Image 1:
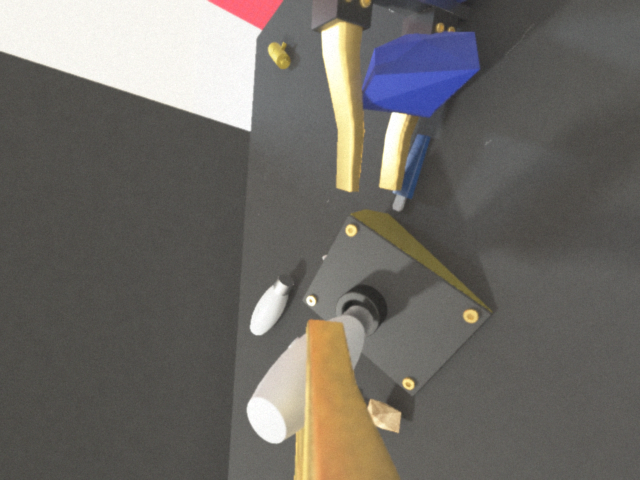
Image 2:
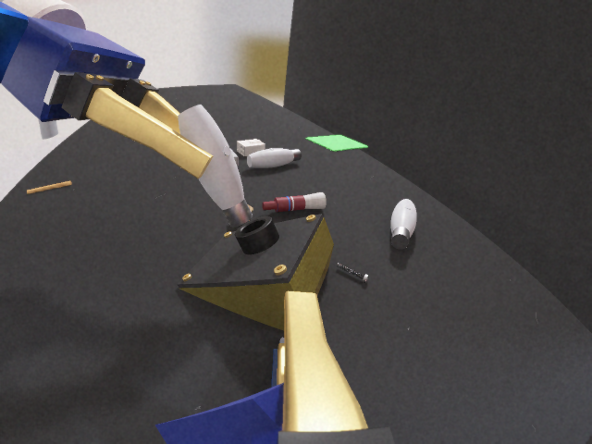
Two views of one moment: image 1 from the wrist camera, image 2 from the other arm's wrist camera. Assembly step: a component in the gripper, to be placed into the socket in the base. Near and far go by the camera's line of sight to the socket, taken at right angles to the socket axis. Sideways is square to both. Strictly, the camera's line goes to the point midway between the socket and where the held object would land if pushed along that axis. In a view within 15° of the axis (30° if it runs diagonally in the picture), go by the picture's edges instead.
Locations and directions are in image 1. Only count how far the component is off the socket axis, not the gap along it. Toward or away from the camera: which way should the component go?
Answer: Away from the camera
